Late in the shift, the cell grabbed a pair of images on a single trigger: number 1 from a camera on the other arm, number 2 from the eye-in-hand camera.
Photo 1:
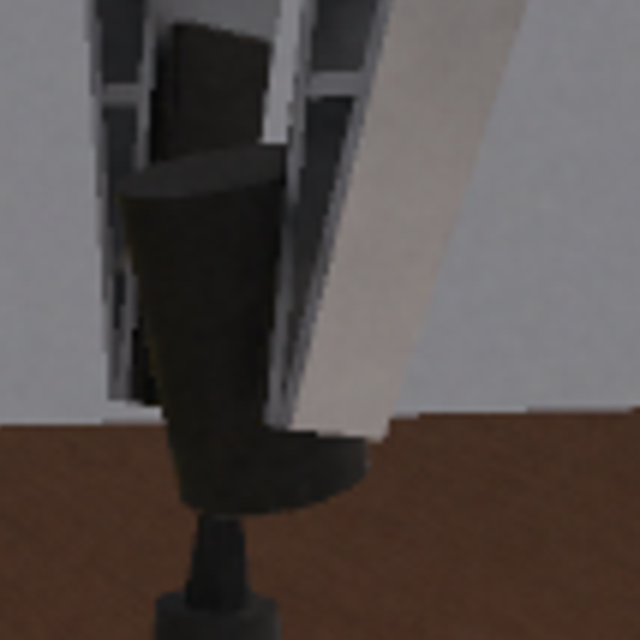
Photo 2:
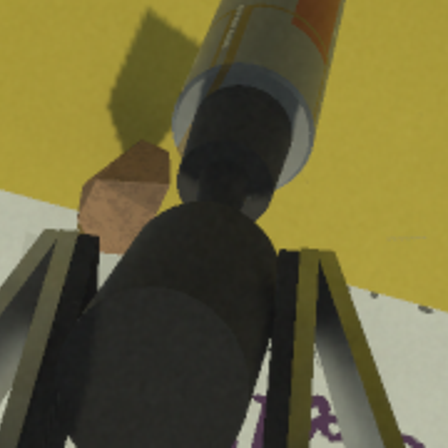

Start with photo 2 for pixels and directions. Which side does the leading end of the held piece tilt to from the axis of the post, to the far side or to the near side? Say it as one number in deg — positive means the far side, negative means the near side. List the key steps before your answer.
Leading end at (203, 282)
20 mm back along its center line: (170, 348)
If it were straight, that would be at (166, 398)
The difference has a component of 44.2 px to the near side
At about 8.81 px/mm, that's 44.2 / 8.81 = 5.0 mm
Its tail end leans asin(5.0 / 20) = 14° that way, so its leading end points to the far side
Answer: +14

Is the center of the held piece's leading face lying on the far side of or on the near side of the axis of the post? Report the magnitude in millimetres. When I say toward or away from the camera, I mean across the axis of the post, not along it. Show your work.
Photo 2: leading end at (203, 282), post at (211, 225)
Photo 1: leading end at (274, 481), post at (220, 510)
Let g be the gap along the axis, d the offset away from photo 2's camera, and s the offset to the right in photo 2
s ≈ 1.1 mm
In photo 2 it looks 6.1 mm out along the axis: 0.53 g + 0.85 d = 6.1
In photo 1 it looks 3.0 mm out along the axis: 0.98 g + 0.07 d + 0.2 s = 3.0
Solving: g = 2.4 mm, d = 5.7 mm
Answer: 5.7 mm to the far side
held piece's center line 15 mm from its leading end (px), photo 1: (246, 328)
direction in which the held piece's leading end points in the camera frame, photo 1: [0.14, 0.90, 0.41]
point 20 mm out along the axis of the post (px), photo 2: (176, 332)
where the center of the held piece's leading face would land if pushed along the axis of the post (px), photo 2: (206, 270)
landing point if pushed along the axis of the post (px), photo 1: (273, 506)
